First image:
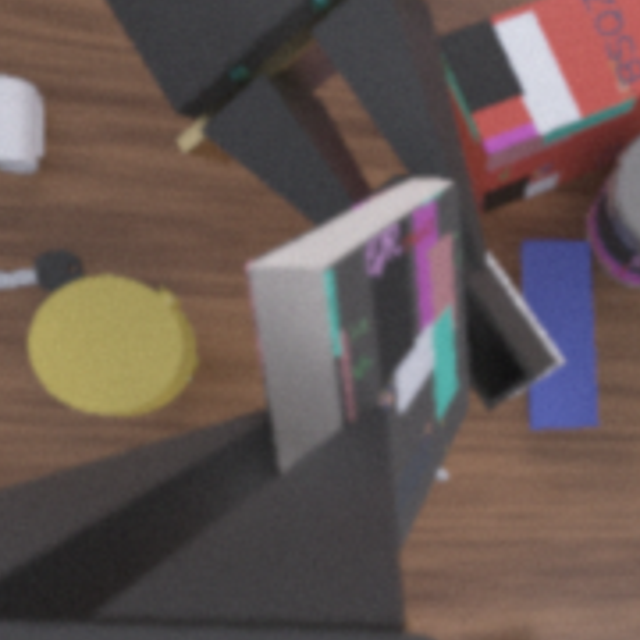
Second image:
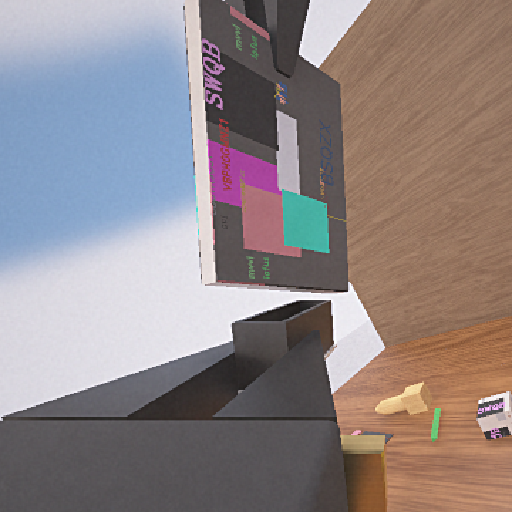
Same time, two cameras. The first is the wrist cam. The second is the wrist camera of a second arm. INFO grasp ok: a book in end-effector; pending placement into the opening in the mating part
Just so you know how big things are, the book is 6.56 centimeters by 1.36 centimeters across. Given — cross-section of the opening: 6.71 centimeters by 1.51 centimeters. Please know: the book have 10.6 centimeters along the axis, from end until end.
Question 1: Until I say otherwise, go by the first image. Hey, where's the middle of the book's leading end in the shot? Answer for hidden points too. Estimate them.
(440, 298)
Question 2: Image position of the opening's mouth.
(442, 297)
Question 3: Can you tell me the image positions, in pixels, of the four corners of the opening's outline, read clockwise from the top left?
(355, 215), (393, 185), (528, 376), (489, 402)
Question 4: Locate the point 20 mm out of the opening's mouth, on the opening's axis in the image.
(417, 305)
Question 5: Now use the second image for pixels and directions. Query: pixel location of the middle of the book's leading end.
(285, 289)
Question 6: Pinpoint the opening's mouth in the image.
(292, 308)
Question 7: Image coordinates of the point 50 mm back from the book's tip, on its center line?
(280, 178)
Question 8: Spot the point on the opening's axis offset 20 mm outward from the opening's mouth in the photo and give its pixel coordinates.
(288, 264)
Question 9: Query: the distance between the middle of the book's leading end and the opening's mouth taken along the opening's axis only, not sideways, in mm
8.9 mm
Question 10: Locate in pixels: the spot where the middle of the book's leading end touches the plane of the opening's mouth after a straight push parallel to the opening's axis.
(287, 308)
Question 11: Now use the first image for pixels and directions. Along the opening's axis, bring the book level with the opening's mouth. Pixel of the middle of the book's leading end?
(451, 294)
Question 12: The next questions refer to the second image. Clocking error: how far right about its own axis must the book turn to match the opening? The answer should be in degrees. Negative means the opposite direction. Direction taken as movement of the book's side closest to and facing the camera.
36.6
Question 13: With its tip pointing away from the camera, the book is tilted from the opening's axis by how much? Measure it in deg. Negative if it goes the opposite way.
-10.8
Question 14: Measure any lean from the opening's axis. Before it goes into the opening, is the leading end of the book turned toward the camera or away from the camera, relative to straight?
toward
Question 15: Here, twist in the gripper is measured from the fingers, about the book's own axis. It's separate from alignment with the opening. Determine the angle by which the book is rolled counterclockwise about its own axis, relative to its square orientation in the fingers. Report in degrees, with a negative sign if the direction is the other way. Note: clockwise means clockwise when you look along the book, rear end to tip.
0.0
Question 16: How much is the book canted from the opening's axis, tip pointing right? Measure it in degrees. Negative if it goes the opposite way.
-1.8
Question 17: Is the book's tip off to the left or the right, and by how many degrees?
The left, 1.8°
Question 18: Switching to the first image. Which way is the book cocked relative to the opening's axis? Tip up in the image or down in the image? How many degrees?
up, 9.8 degrees
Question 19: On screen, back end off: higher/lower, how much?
Lower, 9.8°
